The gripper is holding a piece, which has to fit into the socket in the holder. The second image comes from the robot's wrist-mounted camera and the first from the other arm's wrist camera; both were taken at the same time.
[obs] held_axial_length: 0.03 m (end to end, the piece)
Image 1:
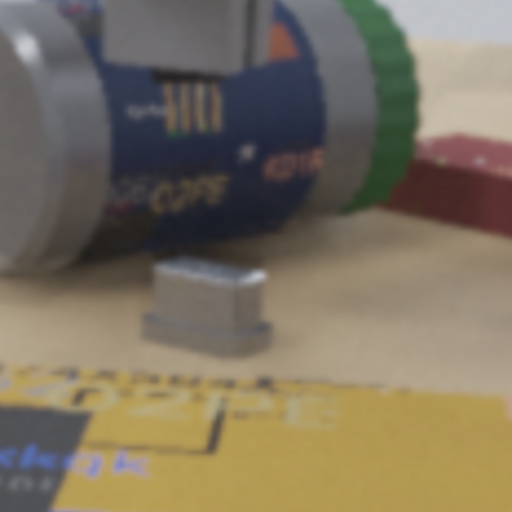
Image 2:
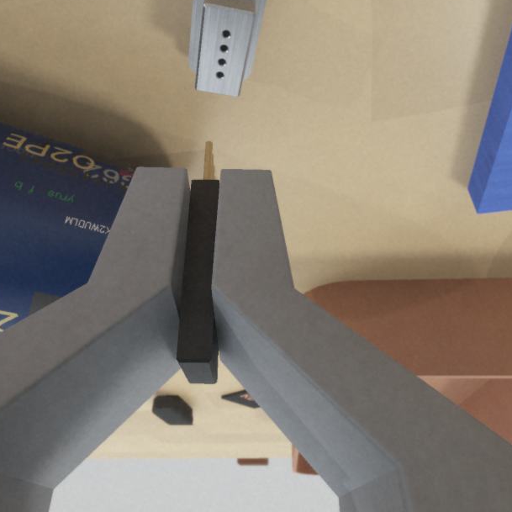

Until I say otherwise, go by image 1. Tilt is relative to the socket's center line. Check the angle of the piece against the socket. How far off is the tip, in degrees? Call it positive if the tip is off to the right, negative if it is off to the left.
+6°
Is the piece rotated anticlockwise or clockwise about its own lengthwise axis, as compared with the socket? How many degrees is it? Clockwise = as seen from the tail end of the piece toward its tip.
anticlockwise, 10°
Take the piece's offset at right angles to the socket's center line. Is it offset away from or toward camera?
Away
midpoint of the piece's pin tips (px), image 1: (193, 130)
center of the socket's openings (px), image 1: (209, 269)
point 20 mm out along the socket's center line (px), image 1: (214, 142)
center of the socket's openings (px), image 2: (222, 55)
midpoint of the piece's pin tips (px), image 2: (210, 161)
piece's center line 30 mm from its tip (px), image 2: (198, 371)
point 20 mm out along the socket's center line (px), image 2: (215, 134)
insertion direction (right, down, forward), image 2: [0.02, -0.80, 0.60]
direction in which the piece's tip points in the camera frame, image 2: [0.00, -0.86, 0.51]
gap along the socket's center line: 21.3 mm
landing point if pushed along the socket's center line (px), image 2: (219, 76)
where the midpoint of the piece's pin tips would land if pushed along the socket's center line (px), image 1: (188, 265)
